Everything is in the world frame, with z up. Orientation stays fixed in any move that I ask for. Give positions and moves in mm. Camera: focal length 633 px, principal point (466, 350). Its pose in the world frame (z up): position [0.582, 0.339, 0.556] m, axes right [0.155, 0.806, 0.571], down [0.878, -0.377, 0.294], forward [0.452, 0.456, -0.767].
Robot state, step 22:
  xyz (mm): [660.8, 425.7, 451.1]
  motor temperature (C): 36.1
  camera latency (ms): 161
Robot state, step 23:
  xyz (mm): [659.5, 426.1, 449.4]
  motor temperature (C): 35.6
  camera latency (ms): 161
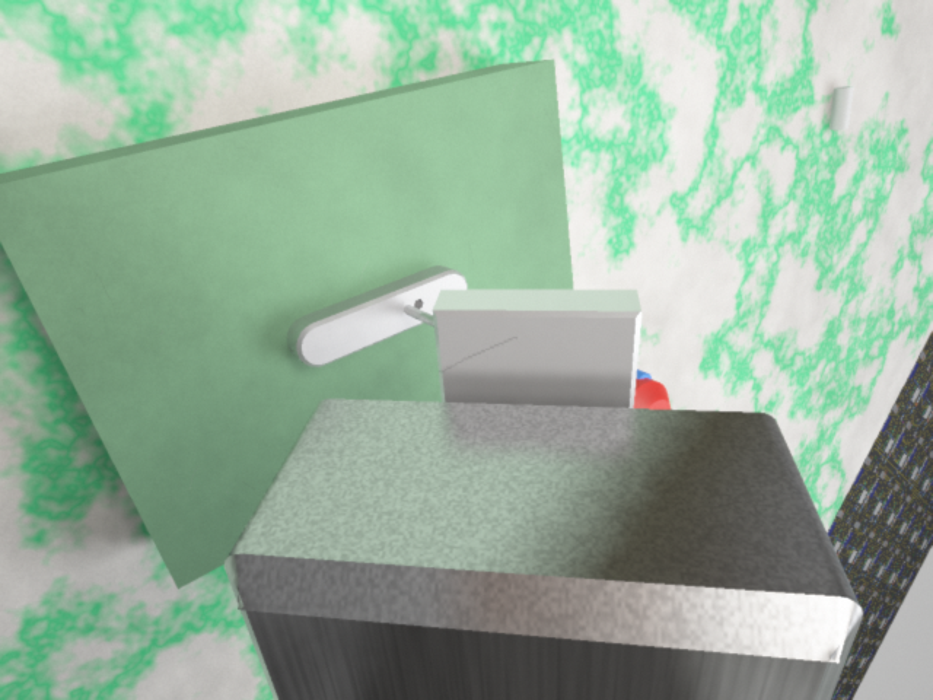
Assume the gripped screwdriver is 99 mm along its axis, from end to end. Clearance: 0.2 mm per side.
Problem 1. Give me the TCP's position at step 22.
[660.8, 425.7, 451.1]
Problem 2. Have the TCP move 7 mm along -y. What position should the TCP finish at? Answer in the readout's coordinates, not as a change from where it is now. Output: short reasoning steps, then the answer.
Now at [659.5, 426.1, 449.4]
Move by [0.0, -7.0, 0.0]
x: 659.5 + 0.0 = 659.5
y: 426.1 - 7.0 = 419.1
z: 449.4 + 0.0 = 449.4
So: [659.5, 419.1, 449.4]
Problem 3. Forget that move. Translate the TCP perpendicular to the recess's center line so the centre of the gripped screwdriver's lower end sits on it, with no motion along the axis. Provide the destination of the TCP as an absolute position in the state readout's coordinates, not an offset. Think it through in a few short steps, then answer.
Now at [659.5, 426.1, 449.4]
Move by [0.0, 4.5, 0.0]
x: 659.5 + 0.0 = 659.5
y: 426.1 + 4.5 = 430.6
z: 449.4 + 0.0 = 449.4
So: [659.5, 430.6, 449.4]
